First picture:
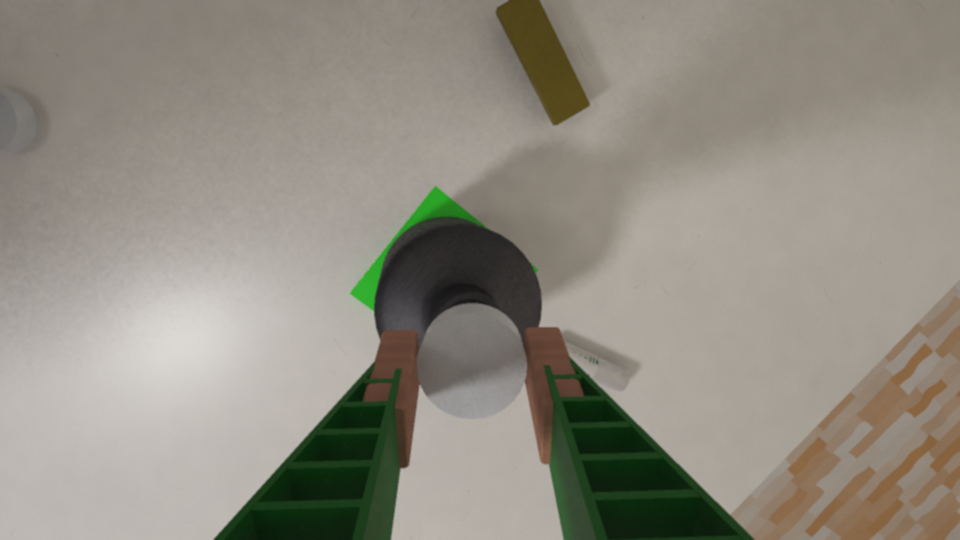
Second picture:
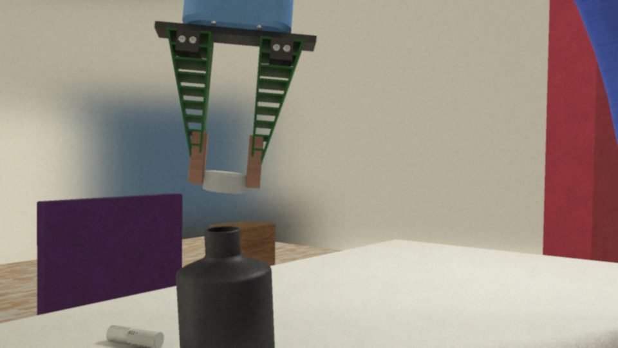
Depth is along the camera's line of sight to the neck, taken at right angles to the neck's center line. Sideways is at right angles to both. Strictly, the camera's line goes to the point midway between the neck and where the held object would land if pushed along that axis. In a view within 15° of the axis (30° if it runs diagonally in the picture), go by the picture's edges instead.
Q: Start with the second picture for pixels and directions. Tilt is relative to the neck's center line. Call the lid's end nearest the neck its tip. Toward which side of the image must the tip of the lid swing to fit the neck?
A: Right
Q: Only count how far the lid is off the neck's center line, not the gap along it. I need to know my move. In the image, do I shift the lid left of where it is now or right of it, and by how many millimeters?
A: Left of it, 2.8 mm
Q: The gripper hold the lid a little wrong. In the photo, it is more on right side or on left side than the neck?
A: Right side
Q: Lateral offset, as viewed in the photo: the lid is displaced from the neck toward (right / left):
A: Right
